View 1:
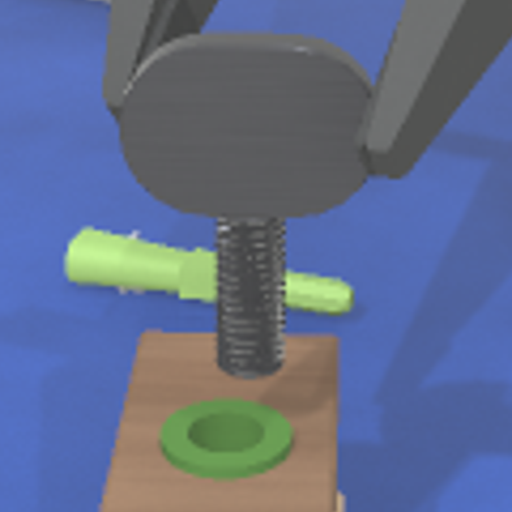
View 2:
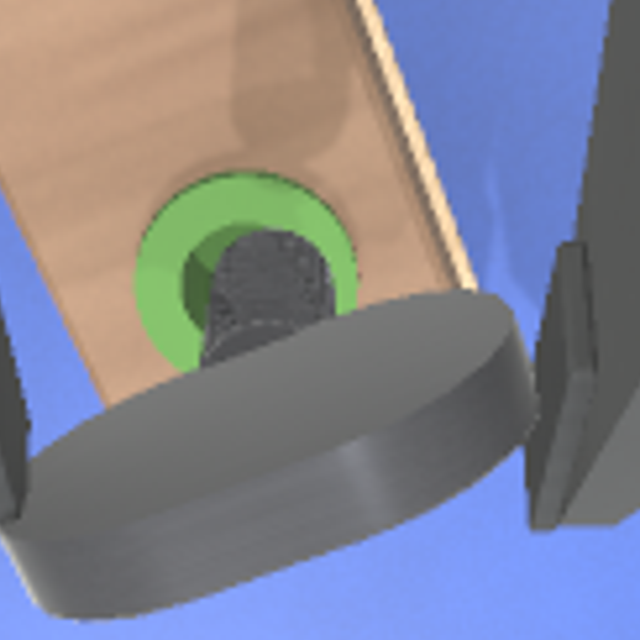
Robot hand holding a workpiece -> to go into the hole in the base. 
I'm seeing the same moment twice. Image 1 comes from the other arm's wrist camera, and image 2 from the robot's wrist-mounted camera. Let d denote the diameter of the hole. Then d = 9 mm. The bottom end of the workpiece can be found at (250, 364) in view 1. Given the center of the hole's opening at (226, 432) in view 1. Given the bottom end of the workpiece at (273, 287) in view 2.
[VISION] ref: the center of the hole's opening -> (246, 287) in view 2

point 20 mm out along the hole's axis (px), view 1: (224, 277)
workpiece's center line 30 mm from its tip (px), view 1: (250, 115)
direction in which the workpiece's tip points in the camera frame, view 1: [-0.02, 0.86, 0.51]
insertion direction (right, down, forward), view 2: [0.00, -0.48, 0.87]
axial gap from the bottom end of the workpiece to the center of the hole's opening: 8.1 mm
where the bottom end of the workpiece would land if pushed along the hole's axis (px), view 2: (273, 248)
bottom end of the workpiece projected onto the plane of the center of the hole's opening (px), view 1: (250, 424)
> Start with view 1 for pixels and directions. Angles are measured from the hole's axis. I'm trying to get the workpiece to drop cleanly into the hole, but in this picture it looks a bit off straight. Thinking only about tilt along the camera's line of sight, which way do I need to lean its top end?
Toward the camera
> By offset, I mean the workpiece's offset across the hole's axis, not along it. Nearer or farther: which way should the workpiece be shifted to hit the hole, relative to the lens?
Nearer
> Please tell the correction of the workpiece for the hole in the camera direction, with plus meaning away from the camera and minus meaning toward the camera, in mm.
-1.6 mm
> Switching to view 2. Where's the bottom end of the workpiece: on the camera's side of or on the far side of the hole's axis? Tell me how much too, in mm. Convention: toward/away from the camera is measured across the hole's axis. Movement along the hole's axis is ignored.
camera's side, 2.8 mm
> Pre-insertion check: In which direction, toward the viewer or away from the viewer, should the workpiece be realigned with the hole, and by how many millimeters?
Away from the viewer, 2.8 mm
